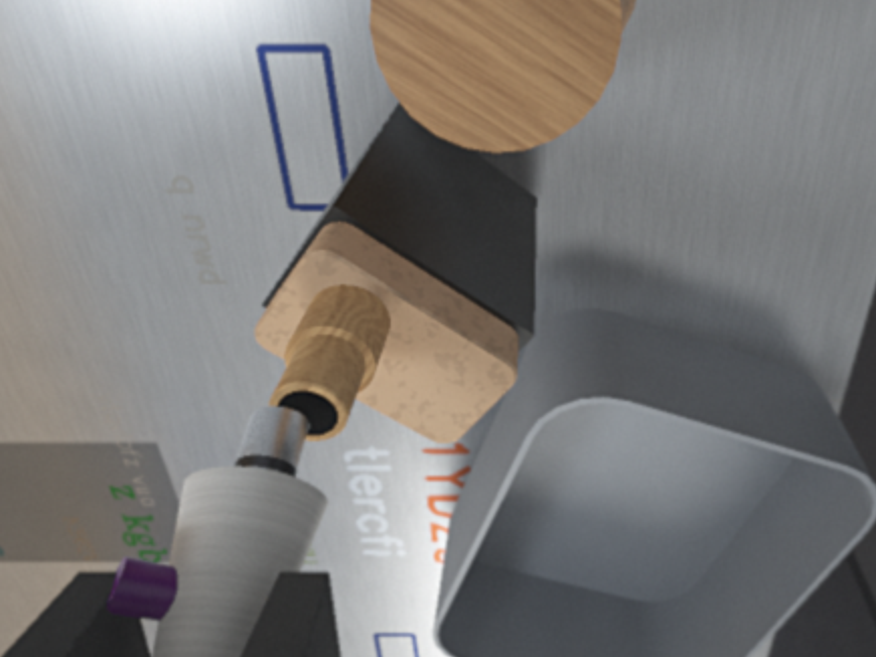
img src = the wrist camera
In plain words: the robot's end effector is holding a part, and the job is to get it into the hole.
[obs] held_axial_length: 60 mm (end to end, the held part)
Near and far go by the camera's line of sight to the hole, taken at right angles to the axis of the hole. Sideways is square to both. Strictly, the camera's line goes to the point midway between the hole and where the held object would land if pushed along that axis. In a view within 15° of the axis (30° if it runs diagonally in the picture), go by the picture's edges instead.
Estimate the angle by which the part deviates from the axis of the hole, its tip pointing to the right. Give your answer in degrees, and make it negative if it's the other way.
-8
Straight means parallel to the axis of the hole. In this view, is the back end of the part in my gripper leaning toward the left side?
No
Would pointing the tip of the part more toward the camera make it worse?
Yes
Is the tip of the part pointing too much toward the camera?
Yes
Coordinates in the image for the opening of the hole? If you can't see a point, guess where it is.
[307, 413]
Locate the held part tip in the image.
[280, 419]
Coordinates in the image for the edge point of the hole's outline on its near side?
[317, 392]
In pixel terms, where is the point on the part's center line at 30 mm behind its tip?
[227, 595]
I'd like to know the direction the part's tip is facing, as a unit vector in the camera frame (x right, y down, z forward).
[0.02, -0.75, 0.66]
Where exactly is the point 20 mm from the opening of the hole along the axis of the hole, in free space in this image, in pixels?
[270, 498]
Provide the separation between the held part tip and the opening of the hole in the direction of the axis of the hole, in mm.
3.4 mm
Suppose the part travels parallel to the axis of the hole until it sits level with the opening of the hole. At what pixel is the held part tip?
[286, 406]
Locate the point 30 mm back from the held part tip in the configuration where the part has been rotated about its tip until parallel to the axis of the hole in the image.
[210, 564]
